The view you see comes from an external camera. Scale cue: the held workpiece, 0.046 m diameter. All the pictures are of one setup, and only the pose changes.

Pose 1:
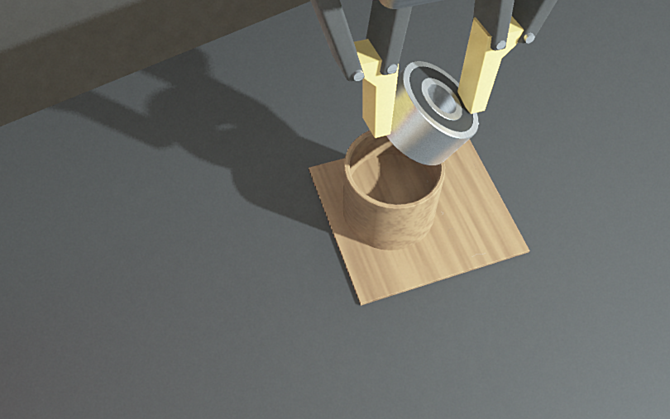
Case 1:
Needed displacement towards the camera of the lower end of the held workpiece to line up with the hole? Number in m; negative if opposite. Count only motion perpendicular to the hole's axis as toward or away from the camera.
0.0088

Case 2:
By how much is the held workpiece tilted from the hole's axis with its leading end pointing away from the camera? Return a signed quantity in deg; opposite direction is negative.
-12

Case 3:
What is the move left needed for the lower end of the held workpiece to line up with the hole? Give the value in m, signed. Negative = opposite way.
0.0063
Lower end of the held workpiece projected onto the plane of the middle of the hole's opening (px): (408, 153)
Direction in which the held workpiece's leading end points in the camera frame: [-0.58, 0.52, 0.63]

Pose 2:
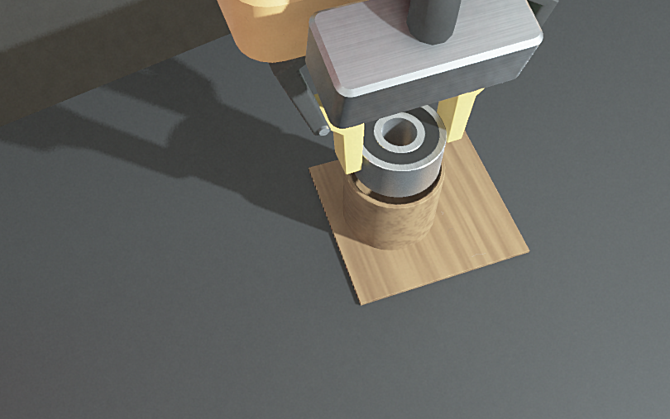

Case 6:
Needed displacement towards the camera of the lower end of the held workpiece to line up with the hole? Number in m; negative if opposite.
0.0000

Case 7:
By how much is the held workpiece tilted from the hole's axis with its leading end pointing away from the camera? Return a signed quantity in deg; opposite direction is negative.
0

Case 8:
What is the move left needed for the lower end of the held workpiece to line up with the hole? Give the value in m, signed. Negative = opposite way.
0.0000
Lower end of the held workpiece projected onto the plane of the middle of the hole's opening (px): (394, 165)
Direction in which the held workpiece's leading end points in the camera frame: [-0.06, 0.53, 0.85]

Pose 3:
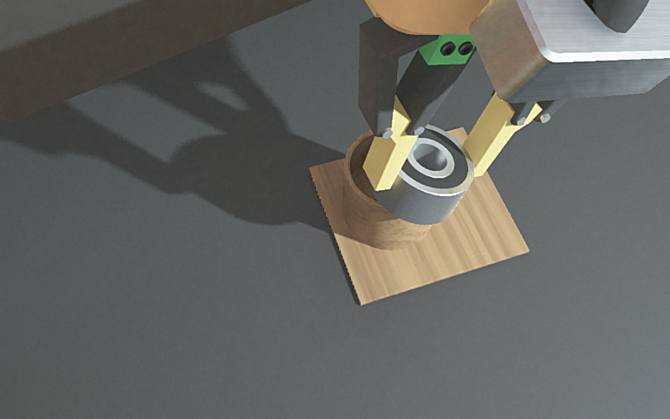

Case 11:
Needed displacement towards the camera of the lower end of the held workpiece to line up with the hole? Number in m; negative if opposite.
-0.0175

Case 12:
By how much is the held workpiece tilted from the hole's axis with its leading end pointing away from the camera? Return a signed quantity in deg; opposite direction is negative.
-11

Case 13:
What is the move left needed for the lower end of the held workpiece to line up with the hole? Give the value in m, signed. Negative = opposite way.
0.0106
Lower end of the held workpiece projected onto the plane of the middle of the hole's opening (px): (411, 196)
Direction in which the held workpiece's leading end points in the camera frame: [-0.33, 0.61, 0.72]

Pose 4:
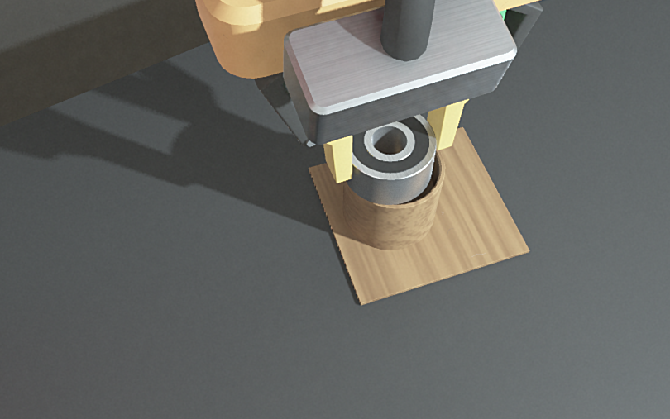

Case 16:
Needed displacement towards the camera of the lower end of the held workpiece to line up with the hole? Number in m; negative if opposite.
-0.0023

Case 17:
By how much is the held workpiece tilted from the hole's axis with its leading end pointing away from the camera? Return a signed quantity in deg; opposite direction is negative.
0

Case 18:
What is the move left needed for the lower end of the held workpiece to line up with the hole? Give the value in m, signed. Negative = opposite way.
-0.0038
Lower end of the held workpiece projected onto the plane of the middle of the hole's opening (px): (387, 167)
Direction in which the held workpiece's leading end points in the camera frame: [-0.04, 0.53, 0.85]

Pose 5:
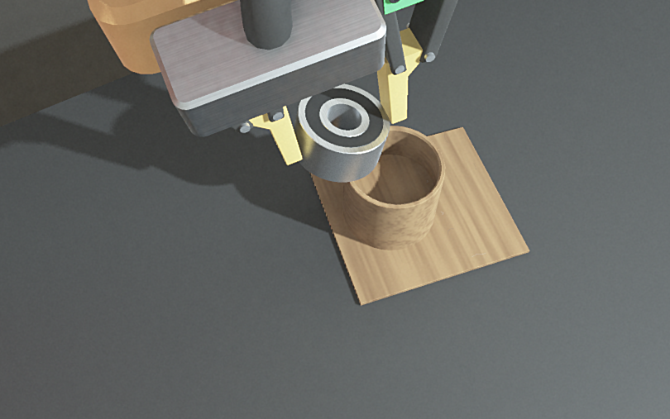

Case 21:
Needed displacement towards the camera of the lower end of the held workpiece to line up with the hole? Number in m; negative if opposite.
0.0057

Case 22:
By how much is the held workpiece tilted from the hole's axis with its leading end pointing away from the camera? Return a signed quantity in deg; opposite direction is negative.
-5

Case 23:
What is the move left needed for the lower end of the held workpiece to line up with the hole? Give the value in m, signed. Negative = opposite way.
-0.0311
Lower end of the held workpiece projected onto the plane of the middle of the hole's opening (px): (335, 151)
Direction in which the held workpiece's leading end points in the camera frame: [-0.24, 0.57, 0.79]
